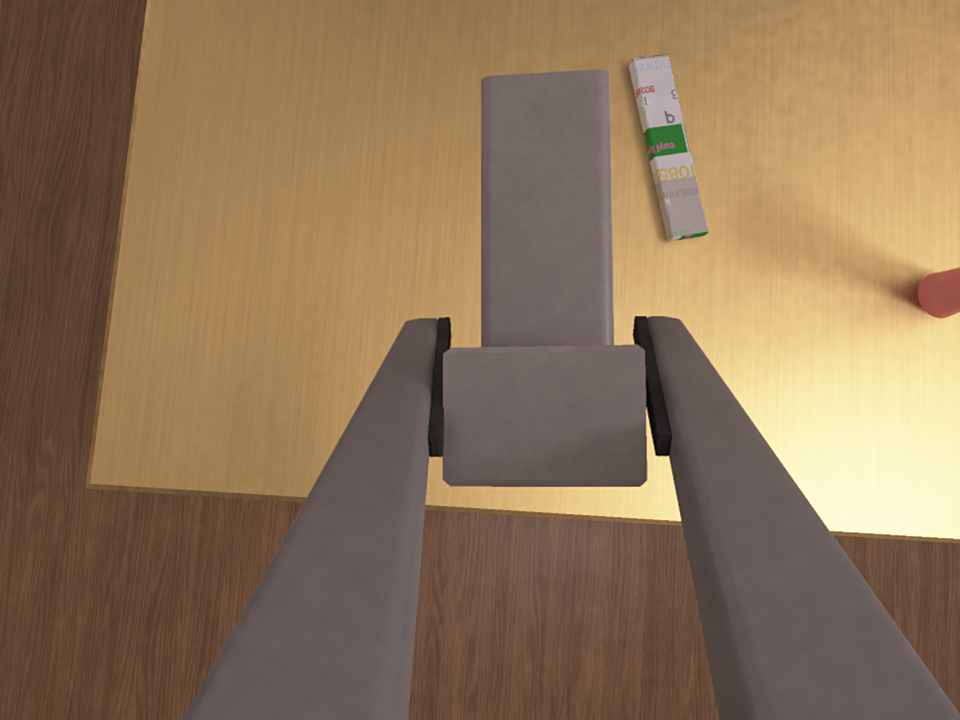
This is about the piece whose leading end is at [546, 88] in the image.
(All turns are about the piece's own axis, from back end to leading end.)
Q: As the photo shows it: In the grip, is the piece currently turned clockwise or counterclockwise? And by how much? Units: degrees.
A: Counterclockwise, 6°
